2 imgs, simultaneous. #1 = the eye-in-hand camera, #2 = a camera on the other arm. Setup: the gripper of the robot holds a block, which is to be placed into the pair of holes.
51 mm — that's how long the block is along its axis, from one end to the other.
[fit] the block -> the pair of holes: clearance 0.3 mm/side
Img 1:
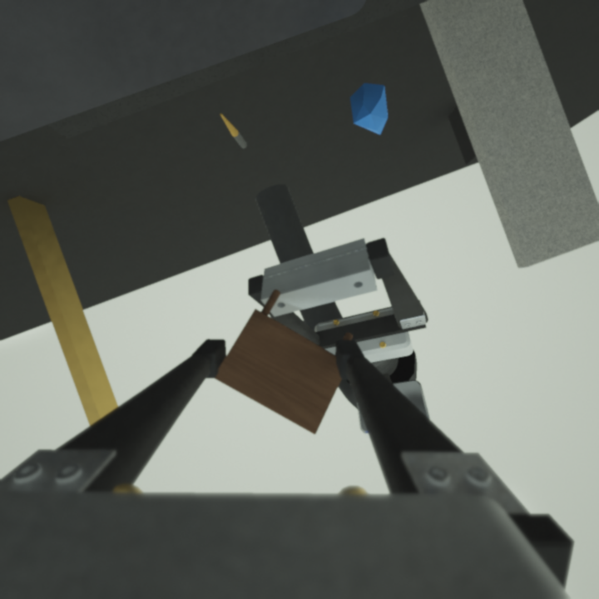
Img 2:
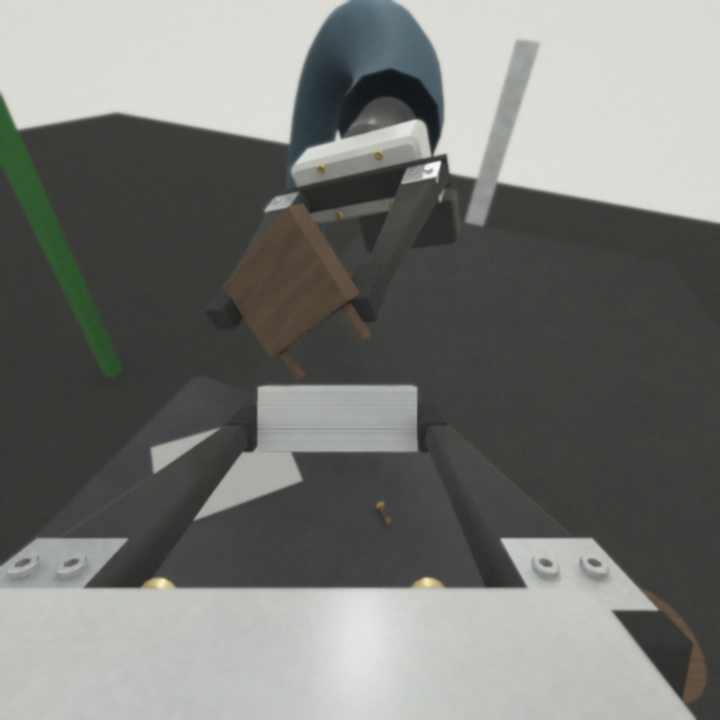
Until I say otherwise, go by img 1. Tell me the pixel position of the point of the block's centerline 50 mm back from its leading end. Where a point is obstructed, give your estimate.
[264, 404]

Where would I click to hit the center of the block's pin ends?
[314, 312]

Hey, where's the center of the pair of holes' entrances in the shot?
[318, 295]

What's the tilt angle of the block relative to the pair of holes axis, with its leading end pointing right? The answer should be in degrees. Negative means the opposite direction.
29

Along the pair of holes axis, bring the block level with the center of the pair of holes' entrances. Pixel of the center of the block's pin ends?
[313, 297]

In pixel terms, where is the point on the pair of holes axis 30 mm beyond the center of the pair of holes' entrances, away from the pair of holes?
[320, 344]

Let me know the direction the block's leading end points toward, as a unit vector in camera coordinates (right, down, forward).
[0.47, -0.83, 0.30]

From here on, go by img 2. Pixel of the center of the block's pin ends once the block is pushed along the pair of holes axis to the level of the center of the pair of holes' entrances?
[331, 386]

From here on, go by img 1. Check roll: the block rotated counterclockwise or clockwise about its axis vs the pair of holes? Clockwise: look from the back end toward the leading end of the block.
clockwise

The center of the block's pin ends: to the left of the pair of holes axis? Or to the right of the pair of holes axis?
left

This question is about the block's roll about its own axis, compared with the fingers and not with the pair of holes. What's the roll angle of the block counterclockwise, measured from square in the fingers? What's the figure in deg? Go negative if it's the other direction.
-14

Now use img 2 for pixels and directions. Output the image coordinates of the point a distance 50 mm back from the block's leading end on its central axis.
[259, 250]

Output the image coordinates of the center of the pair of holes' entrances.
[338, 386]

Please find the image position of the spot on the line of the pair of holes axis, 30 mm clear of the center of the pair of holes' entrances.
[338, 309]

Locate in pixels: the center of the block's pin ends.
[331, 360]

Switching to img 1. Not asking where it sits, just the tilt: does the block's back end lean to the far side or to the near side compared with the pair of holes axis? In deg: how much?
far side, 17 degrees

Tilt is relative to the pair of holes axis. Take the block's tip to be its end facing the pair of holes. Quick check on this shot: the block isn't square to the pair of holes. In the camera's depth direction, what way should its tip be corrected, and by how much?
Away from the camera, 17°

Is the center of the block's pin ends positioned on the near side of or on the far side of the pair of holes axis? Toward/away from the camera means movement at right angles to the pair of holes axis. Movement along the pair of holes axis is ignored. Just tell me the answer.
far side

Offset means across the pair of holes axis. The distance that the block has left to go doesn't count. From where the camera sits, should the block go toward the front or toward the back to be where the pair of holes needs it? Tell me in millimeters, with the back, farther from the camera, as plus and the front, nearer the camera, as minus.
-1.8 mm

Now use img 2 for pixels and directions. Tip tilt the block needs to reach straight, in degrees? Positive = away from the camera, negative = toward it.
-4°

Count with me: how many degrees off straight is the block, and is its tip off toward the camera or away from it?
4 degrees, away from the camera.
